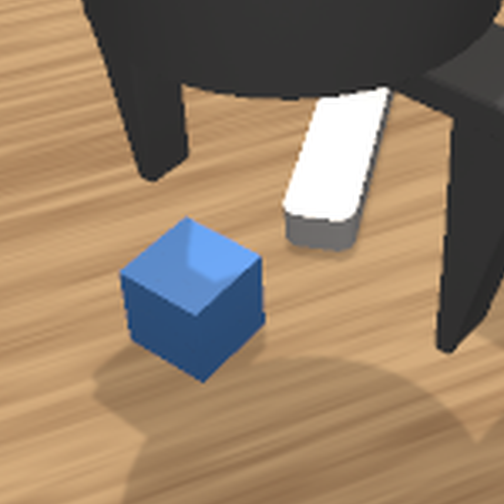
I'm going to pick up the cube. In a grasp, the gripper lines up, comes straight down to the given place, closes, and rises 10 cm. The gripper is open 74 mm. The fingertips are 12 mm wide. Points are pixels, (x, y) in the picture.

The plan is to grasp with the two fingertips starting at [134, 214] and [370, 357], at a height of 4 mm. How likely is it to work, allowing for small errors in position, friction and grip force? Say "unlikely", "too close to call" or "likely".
too close to call
